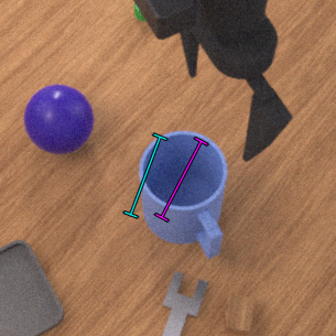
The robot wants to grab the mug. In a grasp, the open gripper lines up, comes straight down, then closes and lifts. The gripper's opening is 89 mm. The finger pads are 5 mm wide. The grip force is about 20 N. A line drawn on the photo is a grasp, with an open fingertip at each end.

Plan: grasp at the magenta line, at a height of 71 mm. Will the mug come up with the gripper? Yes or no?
Yes
